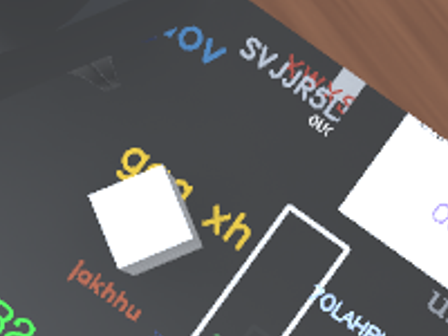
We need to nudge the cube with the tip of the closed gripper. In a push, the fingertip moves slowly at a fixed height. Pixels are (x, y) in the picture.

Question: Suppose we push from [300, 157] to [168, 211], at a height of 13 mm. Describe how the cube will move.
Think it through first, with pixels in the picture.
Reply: In the picture, it goes mostly left.
The center of mass is at [147, 222].
The push's line passes through the center of mass.
Pushing left, through the center of mass, slides it with almost no turn.
Answer: It slides along with almost no turn.
